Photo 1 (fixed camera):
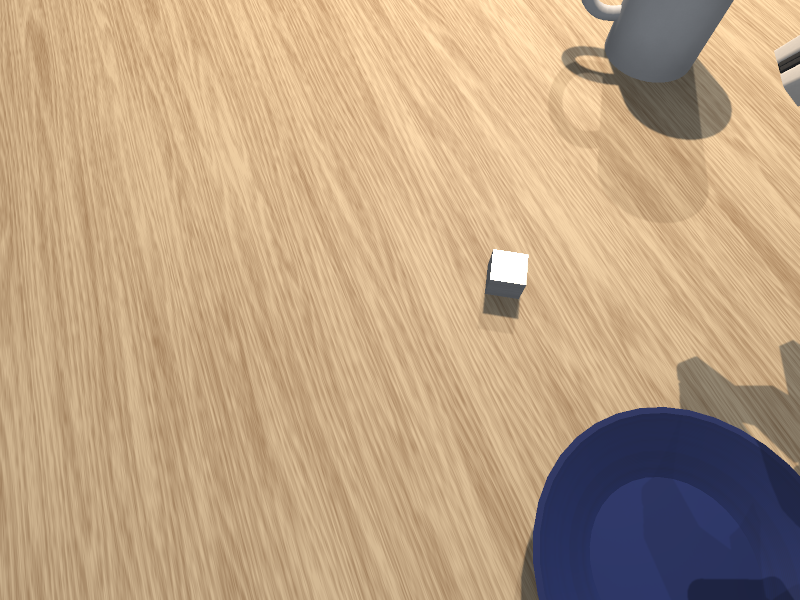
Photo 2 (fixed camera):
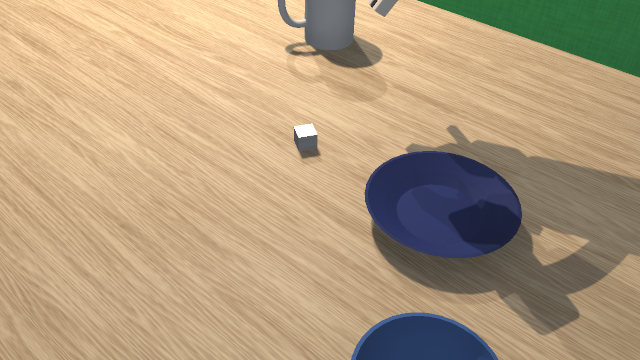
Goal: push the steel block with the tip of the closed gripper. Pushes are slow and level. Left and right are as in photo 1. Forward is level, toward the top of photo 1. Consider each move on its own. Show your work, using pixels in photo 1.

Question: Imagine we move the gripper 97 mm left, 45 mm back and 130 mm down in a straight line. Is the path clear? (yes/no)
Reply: Path of the gripper's tip: [786, 78] to [496, 310]
Height above the table: 121 mm to -9 mm
After 139 mm, a finger hits the steel block at [527, 260].
Answer: no

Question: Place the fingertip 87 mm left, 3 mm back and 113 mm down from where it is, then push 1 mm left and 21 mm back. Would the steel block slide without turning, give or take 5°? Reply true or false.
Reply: Center of mass: [506, 274]
Path: [512, 236] to [514, 266]
Looking along the push, its line passes 5 mm left of the center of mass.
Pushing on the left turns it clockwise.
Answer: false

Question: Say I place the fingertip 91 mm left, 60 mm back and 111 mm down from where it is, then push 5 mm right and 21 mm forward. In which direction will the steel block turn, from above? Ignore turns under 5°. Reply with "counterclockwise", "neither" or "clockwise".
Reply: Center of mass: [506, 274]
Path: [516, 321] to [522, 287]
Looking along the push, its line passes 10 mm right of the center of mass.
Pushing on the right turns it counterclockwise.
Answer: counterclockwise

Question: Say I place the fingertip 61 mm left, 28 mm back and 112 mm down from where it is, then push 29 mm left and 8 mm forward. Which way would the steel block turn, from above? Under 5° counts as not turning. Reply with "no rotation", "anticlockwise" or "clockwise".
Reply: Center of mass: [506, 274]
Path: [560, 271] to [510, 259]
Looking along the push, its line passes 10 mm right of the center of mass.
Pushing on the right turns it counterclockwise.
Answer: anticlockwise
